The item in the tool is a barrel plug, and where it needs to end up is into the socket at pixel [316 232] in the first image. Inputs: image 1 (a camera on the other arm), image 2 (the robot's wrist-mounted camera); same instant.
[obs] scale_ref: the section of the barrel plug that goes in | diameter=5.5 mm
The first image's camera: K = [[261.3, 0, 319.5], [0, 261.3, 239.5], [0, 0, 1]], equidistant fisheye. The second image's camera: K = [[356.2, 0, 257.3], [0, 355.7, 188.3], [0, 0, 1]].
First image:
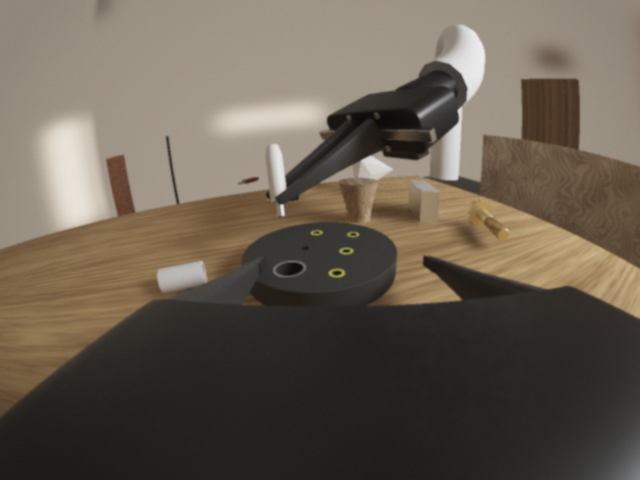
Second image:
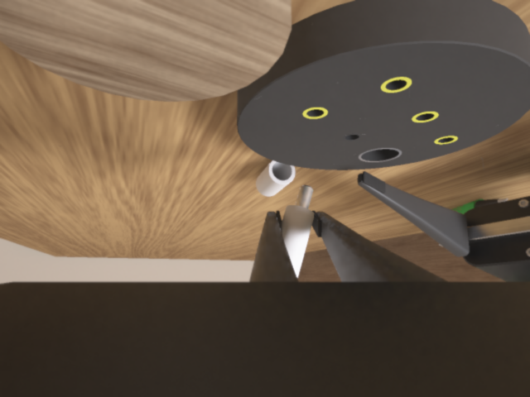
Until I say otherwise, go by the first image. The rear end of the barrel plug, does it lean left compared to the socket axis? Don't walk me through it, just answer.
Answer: yes
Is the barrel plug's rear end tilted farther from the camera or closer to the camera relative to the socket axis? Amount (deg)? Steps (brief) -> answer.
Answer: If it were straight, the barrel plug would be seen about 73° from end-on
It's seen about 91° from end-on
Its rear end leans 91 - 73 = 18° farther from the camera, so its tip points closer to the camera
Answer: farther, 18°
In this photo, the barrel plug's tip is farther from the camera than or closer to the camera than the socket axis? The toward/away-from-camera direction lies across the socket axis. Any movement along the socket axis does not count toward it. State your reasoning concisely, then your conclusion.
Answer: The first image: tip at x=281, y=217, socket at x=316, y=232
The second image: tip at x=307, y=187, socket at x=315, y=113
Let g be the gap along the axis, d the offset away from the first image's camera, and s the offset to the right in the first image
s ≈ -24.7 mm
In the first image it looks 12.7 mm out along the axis: 0.93 g + 0.37 d + 0.02 s = 12.7
In the second image it looks -4.6 mm across the axis (right is positive): -0.79 d + 0.61 s = -4.6
Solving: g = 19.5 mm, d = -13.2 mm
Answer: closer
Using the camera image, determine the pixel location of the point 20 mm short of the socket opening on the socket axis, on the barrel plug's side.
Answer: x=315, y=207
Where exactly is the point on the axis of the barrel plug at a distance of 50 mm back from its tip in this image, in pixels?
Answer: x=272, y=148
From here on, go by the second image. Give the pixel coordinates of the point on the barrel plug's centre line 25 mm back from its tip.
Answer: x=290, y=243
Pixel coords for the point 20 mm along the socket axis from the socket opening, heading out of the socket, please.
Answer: x=317, y=167
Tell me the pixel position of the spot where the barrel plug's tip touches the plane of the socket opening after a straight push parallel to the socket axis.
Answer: x=305, y=143
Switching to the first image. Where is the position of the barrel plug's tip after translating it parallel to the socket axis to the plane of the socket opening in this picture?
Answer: x=284, y=242
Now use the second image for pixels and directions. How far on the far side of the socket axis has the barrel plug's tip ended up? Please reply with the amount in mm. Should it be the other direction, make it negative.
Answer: 27.8
